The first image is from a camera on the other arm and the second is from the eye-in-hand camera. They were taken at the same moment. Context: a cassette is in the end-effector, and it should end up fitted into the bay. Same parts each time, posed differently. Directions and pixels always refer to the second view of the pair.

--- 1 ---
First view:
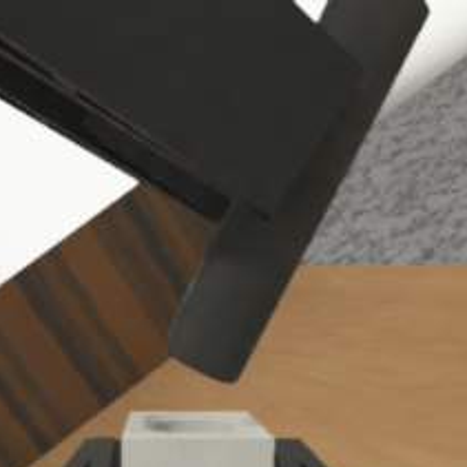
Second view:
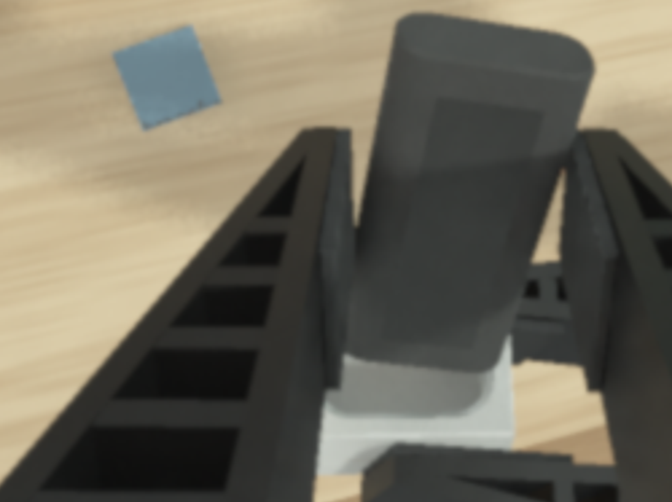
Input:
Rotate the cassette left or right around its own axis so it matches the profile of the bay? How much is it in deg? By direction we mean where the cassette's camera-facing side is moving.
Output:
Right, 1 degree
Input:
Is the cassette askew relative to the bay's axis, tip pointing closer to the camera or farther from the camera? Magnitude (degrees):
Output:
Closer, 26 degrees
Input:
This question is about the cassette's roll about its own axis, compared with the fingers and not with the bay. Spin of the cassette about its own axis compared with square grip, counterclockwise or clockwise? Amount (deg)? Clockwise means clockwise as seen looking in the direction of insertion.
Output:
Counterclockwise, 2 degrees
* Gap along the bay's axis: 9.8 mm

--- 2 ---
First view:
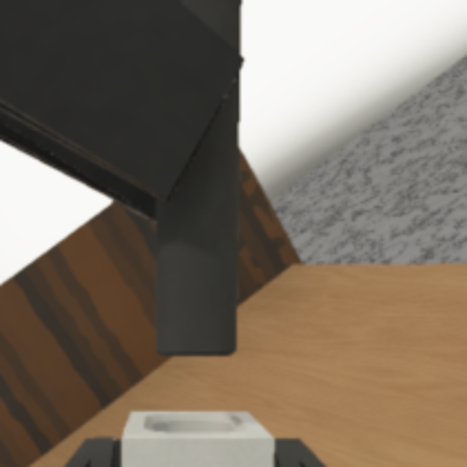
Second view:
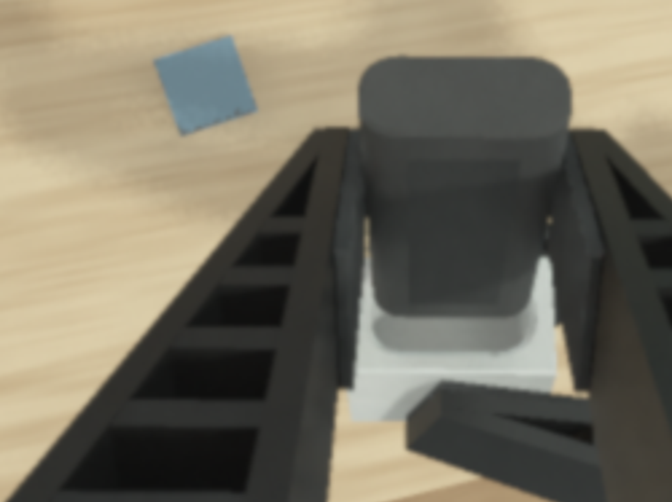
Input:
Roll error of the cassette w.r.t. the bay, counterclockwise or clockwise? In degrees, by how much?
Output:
0 degrees
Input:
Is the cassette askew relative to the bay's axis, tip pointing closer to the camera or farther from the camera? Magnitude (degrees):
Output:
0 degrees
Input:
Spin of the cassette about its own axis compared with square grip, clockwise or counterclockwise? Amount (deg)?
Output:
0 degrees
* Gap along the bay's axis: 9.8 mm

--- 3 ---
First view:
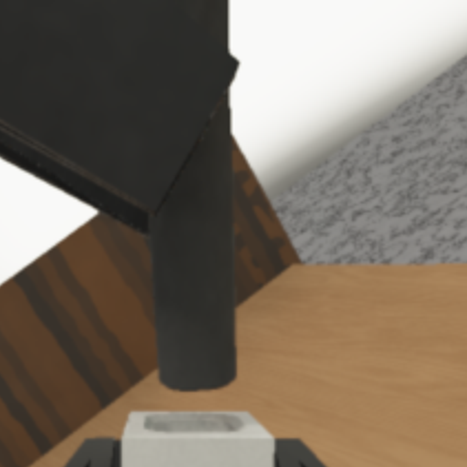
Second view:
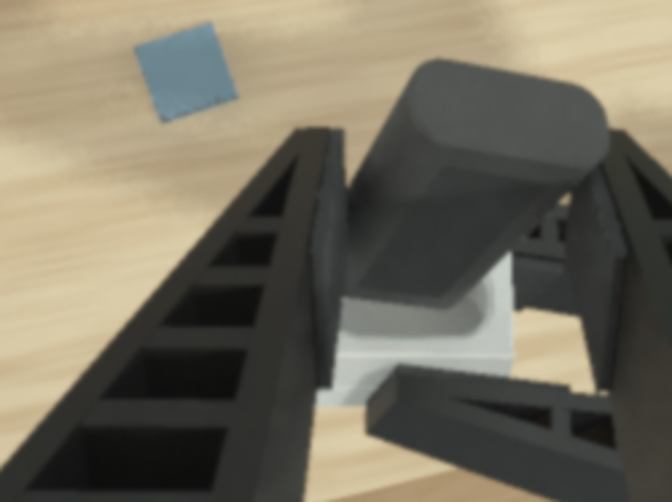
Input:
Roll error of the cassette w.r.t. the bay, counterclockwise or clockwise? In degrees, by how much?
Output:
0 degrees
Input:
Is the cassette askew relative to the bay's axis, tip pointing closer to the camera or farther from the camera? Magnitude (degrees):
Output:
Farther, 4 degrees
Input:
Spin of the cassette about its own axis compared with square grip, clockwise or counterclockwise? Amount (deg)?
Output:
Clockwise, 1 degree
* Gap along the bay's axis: 8.4 mm

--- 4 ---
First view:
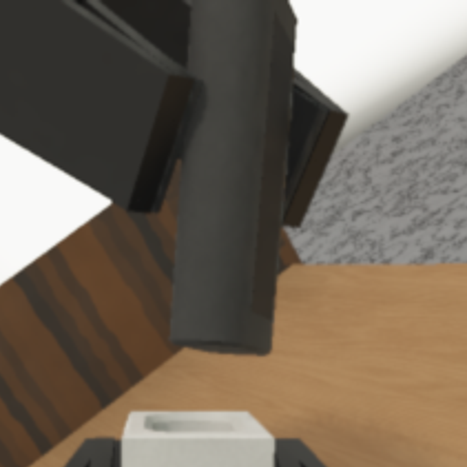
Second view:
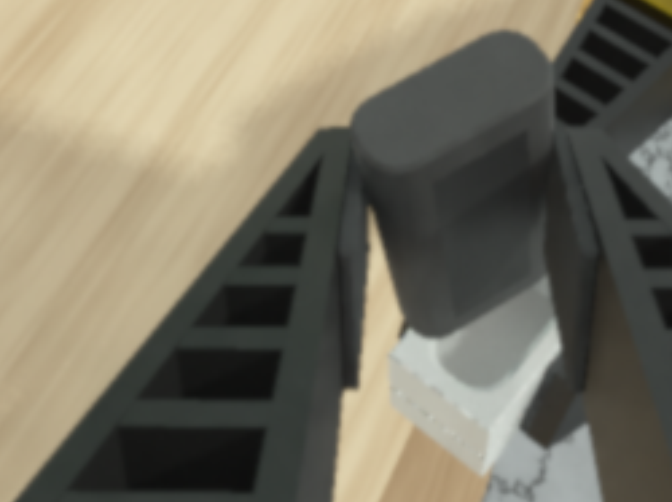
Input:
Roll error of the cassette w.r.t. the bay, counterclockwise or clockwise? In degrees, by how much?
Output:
Clockwise, 20 degrees
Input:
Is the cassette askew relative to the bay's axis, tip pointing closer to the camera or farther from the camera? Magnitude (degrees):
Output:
Farther, 2 degrees
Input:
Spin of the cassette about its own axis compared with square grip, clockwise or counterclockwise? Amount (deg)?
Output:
Counterclockwise, 31 degrees
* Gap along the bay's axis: 10.2 mm

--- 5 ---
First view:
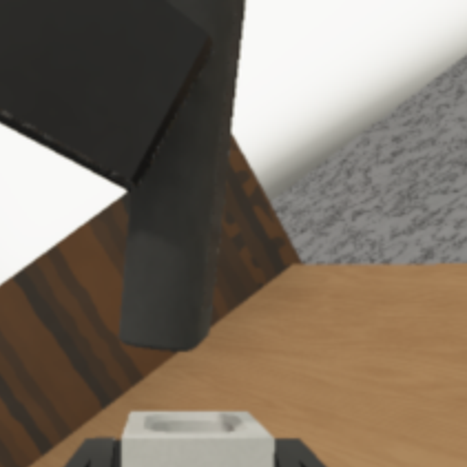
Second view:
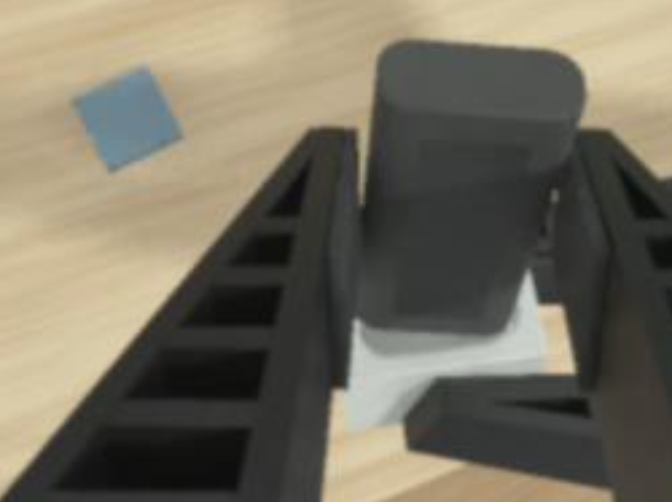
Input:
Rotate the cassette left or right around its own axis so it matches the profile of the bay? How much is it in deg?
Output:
Right, 9 degrees
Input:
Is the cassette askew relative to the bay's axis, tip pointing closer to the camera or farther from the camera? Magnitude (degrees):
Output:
Closer, 7 degrees
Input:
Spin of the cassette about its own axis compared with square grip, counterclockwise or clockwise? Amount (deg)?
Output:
0 degrees
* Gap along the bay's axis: 11.8 mm

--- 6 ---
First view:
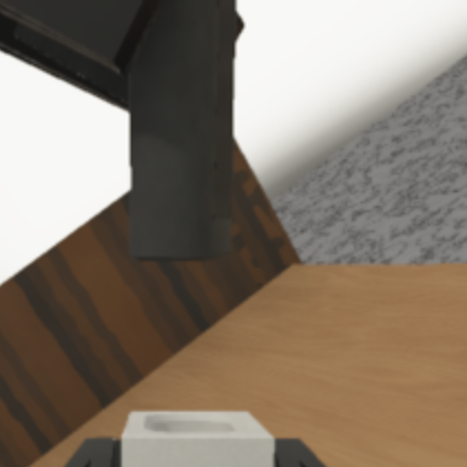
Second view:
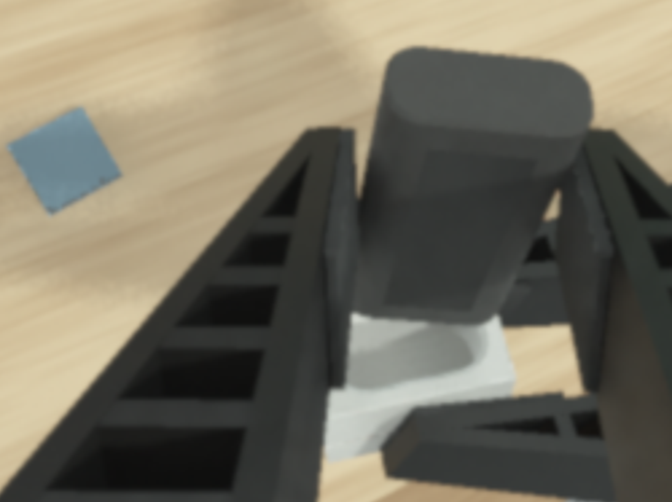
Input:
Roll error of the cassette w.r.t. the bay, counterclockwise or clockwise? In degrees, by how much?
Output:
Clockwise, 14 degrees
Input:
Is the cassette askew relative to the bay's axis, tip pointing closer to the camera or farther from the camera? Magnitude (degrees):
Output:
Closer, 2 degrees
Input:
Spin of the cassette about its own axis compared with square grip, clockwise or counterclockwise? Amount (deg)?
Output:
0 degrees
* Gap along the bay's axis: 22.9 mm
